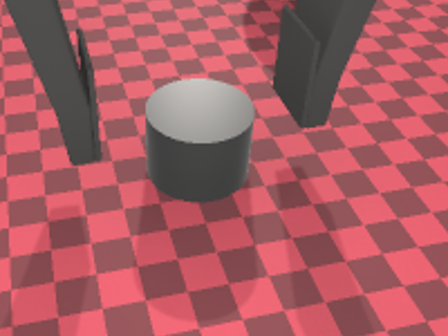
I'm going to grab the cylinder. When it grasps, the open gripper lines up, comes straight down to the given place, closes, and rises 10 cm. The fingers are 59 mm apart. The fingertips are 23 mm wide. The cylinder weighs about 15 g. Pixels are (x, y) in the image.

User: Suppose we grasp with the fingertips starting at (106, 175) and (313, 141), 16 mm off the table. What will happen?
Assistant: It's held firmly, and lifts cleanly.
